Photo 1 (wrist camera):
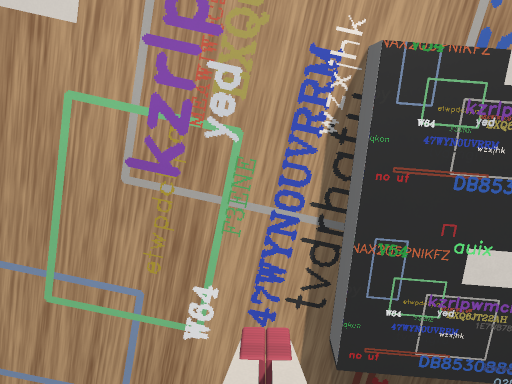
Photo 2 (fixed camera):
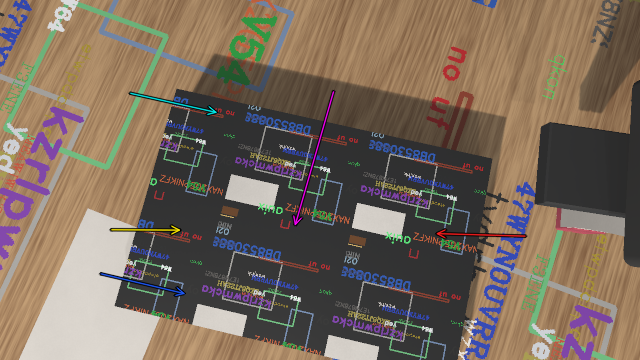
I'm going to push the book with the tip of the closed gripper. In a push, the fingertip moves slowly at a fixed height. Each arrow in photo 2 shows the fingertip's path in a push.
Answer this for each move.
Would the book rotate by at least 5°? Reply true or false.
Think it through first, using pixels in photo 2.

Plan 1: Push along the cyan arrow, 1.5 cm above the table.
Center of mass: [308, 230]
Path: [130, 93] to [215, 112]
Looking along the push, its line passes 5.9 cm left of the center of mass.
Pushing on the left turns it clockwise.
Answer: true
